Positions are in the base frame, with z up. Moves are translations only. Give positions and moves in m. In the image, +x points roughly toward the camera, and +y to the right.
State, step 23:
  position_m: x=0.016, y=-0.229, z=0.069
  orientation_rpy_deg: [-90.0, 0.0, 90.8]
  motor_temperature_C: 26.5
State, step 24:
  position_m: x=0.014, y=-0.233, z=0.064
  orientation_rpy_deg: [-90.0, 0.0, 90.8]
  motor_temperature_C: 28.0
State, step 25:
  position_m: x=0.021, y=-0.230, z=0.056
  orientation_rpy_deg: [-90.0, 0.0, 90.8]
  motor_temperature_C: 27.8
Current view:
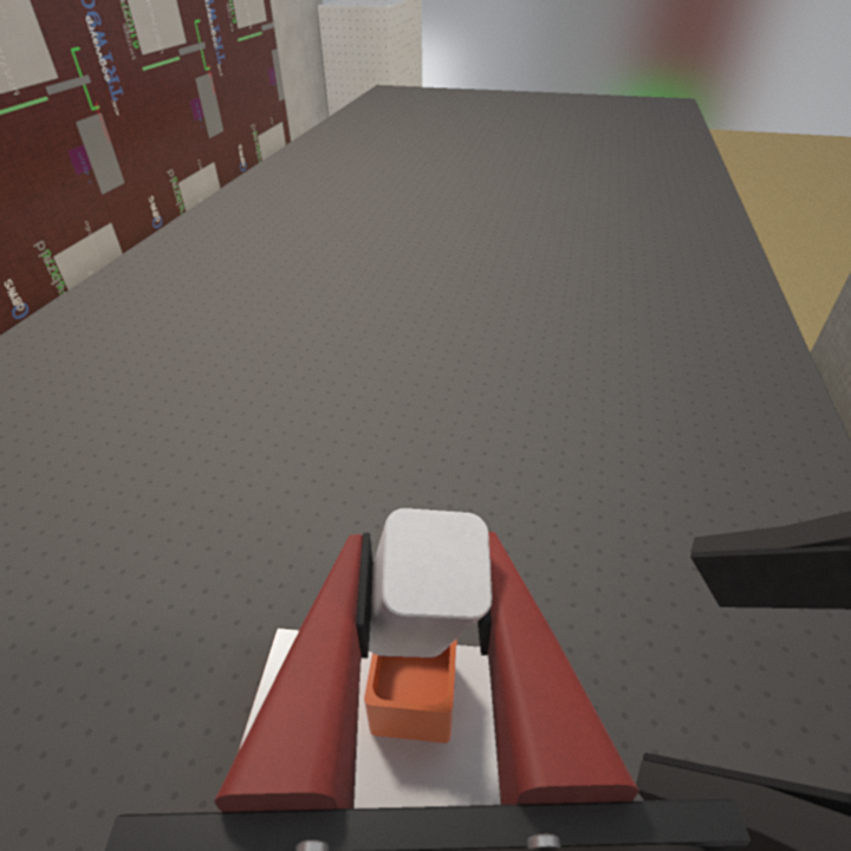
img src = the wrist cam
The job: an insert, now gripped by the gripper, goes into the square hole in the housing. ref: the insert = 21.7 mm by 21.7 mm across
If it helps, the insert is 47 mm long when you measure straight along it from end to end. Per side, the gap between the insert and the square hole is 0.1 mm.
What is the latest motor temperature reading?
27.8 C
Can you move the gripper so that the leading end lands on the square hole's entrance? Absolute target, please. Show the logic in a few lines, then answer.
Now at x=0.021, y=-0.230, z=0.056
Move by x=0.000, y=0.001, z=-0.028
x: 0.021 + 0.000 = 0.021
y: -0.230 + 0.001 = -0.229
z: 0.056 - 0.028 = 0.028
So: x=0.021, y=-0.229, z=0.028
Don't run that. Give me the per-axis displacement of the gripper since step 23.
x=0.005, y=-0.001, z=-0.013
